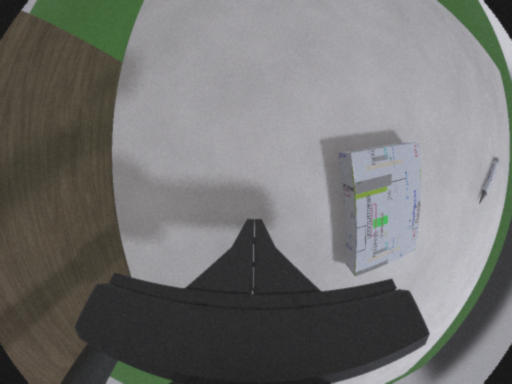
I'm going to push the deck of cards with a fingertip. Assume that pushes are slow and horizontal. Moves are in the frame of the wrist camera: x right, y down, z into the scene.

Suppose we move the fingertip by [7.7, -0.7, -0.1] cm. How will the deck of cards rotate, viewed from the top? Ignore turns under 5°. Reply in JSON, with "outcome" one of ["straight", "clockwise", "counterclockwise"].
{"outcome": "straight"}

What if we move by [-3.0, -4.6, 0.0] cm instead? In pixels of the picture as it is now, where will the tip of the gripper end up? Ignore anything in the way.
[205, 146]
